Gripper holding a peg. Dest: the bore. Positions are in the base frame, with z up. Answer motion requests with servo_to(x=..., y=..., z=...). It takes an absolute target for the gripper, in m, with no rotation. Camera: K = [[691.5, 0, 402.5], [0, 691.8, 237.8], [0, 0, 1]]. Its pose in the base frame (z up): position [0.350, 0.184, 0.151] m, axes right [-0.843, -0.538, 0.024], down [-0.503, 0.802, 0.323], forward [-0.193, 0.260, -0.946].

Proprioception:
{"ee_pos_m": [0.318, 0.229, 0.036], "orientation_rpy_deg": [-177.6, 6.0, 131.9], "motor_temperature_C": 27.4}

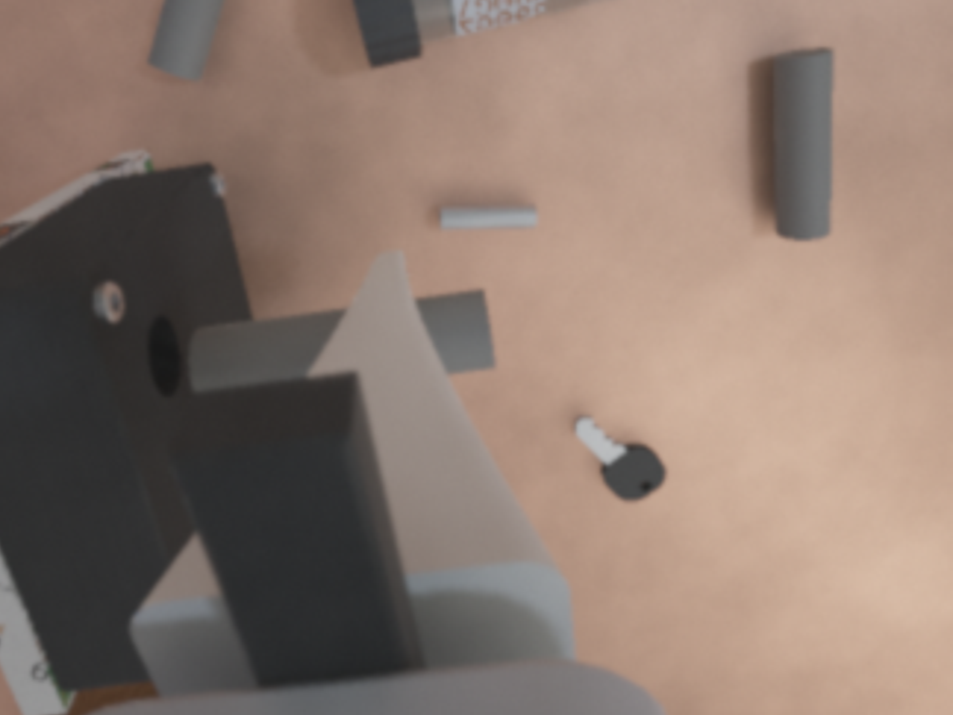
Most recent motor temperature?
27.4 C
